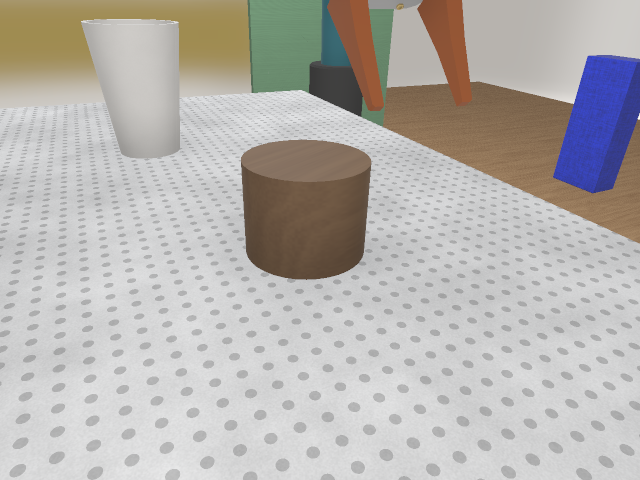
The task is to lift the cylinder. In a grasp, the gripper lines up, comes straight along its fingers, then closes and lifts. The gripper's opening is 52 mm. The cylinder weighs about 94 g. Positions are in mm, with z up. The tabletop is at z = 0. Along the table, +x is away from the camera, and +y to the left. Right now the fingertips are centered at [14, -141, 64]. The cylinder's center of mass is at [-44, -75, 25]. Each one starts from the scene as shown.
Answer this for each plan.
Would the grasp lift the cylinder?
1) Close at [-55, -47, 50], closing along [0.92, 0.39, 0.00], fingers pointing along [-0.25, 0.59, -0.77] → No
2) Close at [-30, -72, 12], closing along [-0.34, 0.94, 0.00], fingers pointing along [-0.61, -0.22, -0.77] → No
